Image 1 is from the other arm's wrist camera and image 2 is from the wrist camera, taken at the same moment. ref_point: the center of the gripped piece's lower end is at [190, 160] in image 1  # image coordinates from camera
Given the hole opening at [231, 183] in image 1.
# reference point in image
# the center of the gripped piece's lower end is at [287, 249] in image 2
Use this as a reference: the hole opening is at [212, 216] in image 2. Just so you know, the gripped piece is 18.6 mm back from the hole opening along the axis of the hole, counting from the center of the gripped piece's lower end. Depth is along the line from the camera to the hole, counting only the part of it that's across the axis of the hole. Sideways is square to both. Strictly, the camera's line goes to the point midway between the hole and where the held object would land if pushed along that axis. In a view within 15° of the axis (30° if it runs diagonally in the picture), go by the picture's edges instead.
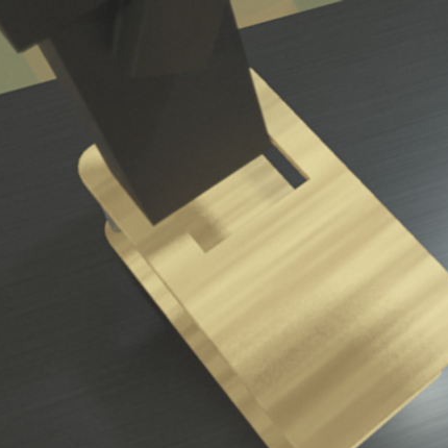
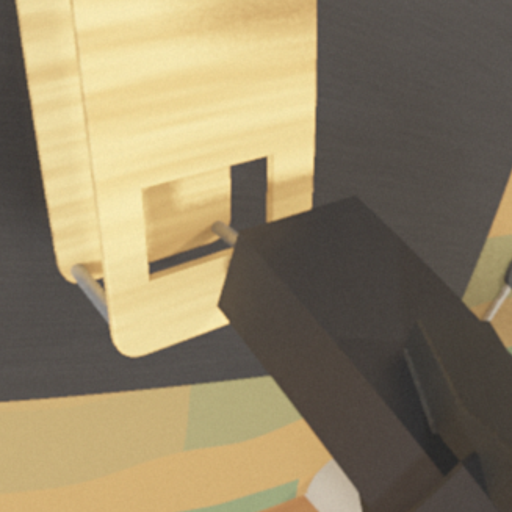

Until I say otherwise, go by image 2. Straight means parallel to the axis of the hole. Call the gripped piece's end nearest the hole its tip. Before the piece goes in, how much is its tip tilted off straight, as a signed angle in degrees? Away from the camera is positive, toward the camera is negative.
-14°
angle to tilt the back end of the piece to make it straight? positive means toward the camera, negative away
+14°
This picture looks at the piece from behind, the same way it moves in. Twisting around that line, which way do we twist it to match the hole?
Counterclockwise.
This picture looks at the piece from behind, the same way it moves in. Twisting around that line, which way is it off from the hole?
Clockwise.
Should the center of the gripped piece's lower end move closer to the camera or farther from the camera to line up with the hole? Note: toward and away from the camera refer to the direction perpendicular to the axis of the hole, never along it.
closer
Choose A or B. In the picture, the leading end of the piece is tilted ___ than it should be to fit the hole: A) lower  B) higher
B
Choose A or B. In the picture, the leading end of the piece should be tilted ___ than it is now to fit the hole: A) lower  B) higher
A
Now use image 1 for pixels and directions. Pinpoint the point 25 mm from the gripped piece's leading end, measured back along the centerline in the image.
[160, 91]
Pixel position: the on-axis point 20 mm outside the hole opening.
[230, 147]
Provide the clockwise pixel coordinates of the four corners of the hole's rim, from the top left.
[151, 188], [255, 119], [310, 178], [205, 253]
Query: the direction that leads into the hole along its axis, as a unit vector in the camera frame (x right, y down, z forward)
[-0.01, 0.40, 0.92]
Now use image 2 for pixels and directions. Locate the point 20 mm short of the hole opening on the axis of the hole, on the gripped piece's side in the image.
[256, 249]
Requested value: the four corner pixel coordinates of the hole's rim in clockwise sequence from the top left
[140, 188], [273, 153], [272, 240], [149, 281]
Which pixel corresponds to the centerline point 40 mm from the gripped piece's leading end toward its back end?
[392, 368]
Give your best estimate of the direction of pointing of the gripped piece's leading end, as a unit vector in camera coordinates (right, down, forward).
[-0.47, -0.68, 0.57]
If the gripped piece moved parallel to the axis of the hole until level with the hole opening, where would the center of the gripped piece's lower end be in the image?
[245, 220]
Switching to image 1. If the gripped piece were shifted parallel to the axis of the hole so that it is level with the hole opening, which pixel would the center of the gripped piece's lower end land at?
[194, 193]
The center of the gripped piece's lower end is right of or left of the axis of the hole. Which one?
left
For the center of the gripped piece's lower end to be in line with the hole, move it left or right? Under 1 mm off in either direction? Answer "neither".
right
